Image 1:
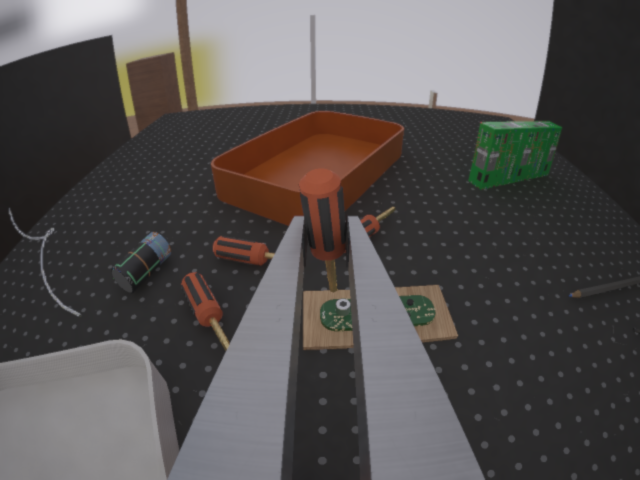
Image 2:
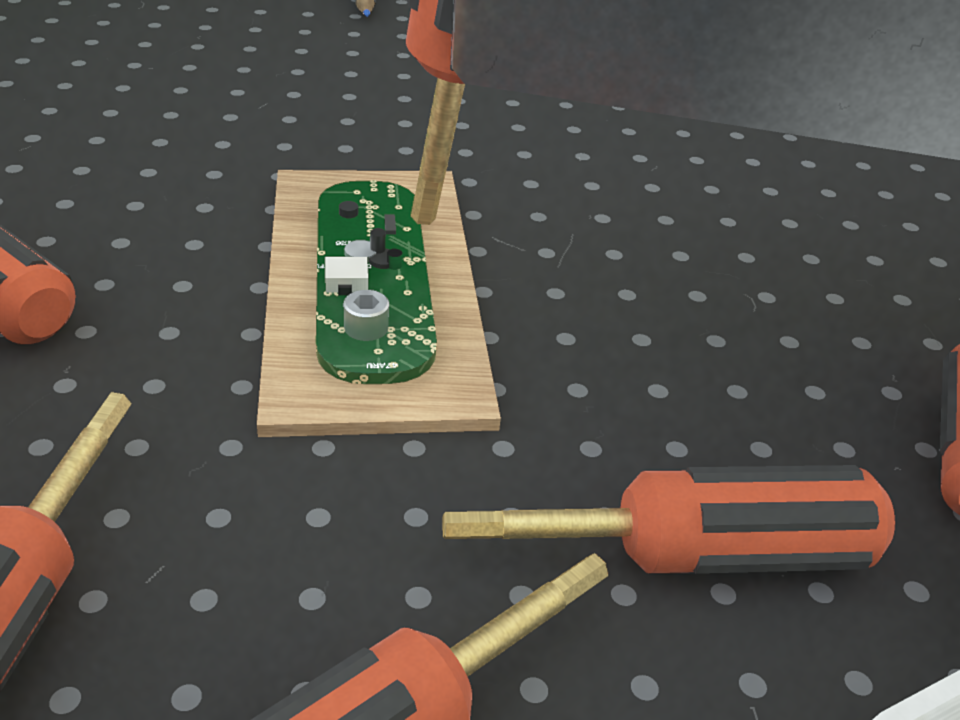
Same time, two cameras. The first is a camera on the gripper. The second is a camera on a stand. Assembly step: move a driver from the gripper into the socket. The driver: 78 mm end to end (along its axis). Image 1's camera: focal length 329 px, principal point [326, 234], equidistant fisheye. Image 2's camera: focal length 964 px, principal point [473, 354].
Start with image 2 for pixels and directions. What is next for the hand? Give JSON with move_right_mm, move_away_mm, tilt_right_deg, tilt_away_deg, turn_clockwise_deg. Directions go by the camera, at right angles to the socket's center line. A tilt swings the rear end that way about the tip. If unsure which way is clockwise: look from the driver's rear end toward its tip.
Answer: {"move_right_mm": -10.9, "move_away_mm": 6.6, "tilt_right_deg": -7, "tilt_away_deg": 5, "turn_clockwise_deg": -3}
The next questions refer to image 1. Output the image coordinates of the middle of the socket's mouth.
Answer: [343, 303]
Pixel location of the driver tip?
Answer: [333, 289]
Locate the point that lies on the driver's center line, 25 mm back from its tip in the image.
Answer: [329, 261]
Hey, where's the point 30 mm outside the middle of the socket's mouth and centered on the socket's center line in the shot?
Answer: [345, 270]
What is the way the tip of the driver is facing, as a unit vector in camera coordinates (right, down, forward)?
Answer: [0.09, 0.72, 0.69]
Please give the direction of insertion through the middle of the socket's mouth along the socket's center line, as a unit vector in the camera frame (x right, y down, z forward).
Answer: [0.00, 0.80, 0.60]
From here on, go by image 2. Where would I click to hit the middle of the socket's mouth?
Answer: [366, 301]
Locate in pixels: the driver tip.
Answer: [423, 218]
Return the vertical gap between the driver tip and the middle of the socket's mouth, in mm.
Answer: 24.9
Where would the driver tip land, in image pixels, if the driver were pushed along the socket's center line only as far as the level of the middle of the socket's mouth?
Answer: [418, 322]
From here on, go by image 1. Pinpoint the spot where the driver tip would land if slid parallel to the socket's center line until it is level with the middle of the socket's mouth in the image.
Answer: [333, 316]
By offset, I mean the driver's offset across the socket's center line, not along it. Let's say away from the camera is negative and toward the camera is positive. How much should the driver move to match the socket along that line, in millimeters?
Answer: -11.2 mm
